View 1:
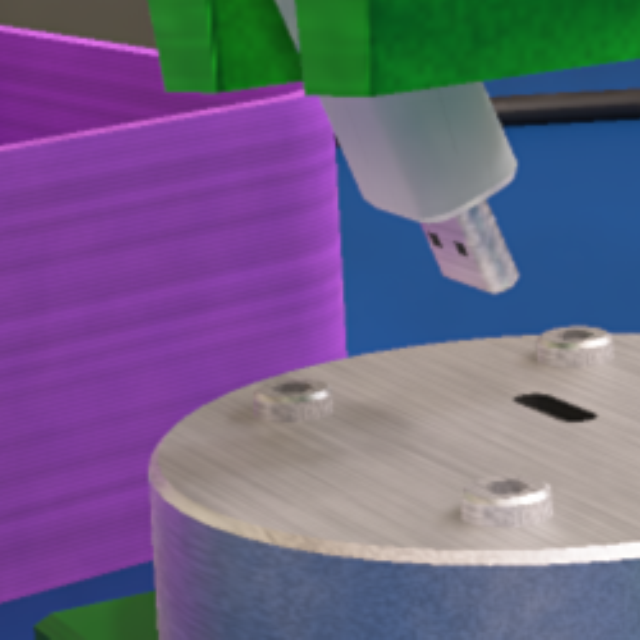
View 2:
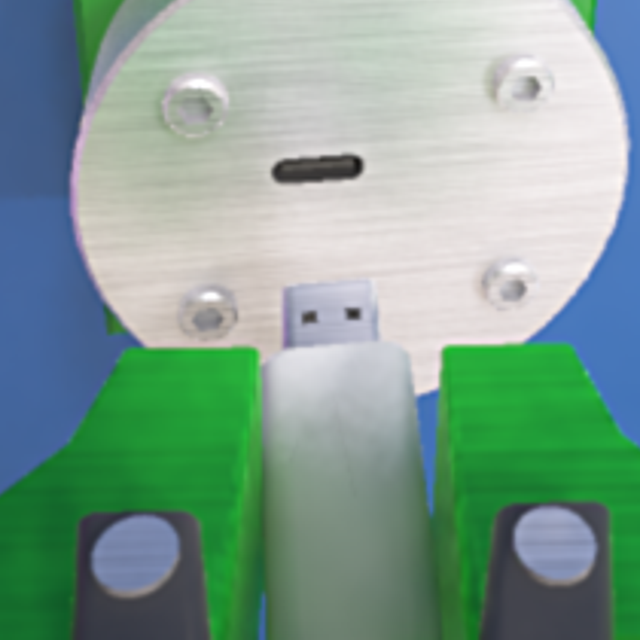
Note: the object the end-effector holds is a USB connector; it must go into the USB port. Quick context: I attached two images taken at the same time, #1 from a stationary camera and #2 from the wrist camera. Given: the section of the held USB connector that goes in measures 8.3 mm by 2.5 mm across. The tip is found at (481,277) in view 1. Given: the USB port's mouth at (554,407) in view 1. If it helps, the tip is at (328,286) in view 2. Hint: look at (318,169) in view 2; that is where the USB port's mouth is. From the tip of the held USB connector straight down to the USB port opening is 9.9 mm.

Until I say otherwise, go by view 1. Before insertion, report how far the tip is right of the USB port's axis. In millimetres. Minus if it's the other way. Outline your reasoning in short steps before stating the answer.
Tip at (481,277), USB port at (554,407)
Gap along the axis ≈ 9.9 mm
Pushed straight in, it lands at (489,421)
Its miss has a component of 66.2 px left
Scale that way ≈ 14.7 px/mm
Offset = 66.2 / 14.7 = 4.5 mm
So: -4.5
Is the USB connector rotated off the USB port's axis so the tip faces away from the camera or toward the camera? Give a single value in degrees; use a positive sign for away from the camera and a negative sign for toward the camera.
11
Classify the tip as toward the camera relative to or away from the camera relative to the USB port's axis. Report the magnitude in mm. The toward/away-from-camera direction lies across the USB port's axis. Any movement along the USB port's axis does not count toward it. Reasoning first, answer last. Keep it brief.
View 1: tip at (481,277), USB port at (554,407)
View 2: tip at (328,286), USB port at (318,169)
Let g be the gap along the axis, d the offset away from view 1's camera, and s the offset to the right in view 1
s ≈ -4.5 mm
In view 1 it looks 8.8 mm out along the axis: 0.96 g + 0.26 d = 8.8
In view 2 it looks -0.4 mm across the axis (right is positive): -0.82 d + 0.57 s = -0.4
Solving: g = 9.9 mm, d = -2.6 mm
So: 2.6 mm toward
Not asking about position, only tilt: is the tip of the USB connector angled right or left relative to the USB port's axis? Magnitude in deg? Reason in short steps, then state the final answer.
Tip at (481,277)
10 mm back along its center line: (425,148)
If it were straight, that would be at (474,130)
The difference has a component of 49.2 px left
At about 14.97 px/mm, that's 49.2 / 14.97 = 3.3 mm
Its back end leans asin(3.3 / 10) = 19° that way, so its tip points right
So: 19° right
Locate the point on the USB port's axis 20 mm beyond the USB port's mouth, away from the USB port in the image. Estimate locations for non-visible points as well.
(540,119)
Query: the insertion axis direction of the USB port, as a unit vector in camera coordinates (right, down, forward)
[0.05, 0.99, 0.09]
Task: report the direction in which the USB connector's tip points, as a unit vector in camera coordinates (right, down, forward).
[0.38, 0.89, 0.26]
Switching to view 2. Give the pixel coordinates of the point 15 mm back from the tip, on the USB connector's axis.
(341,467)
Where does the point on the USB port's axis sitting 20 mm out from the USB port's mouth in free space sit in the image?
(337,319)
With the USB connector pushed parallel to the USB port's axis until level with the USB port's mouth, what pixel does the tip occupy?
(319,216)
